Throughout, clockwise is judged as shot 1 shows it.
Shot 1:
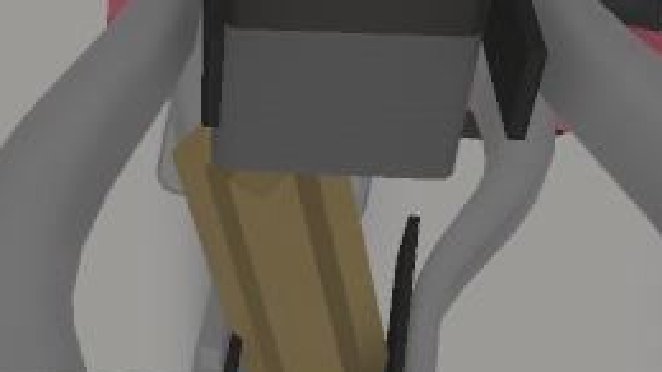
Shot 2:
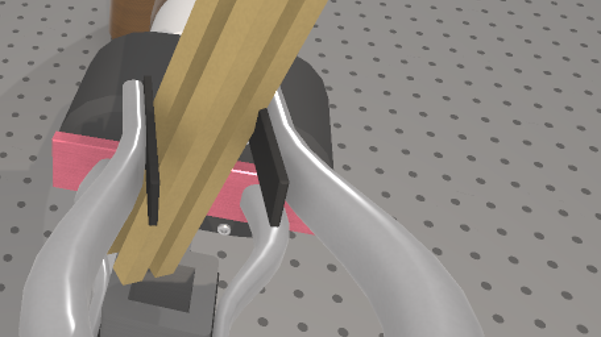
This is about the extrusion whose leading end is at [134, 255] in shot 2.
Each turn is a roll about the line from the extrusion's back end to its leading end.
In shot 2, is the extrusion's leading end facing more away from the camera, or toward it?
Away

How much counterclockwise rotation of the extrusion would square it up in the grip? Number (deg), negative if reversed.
28
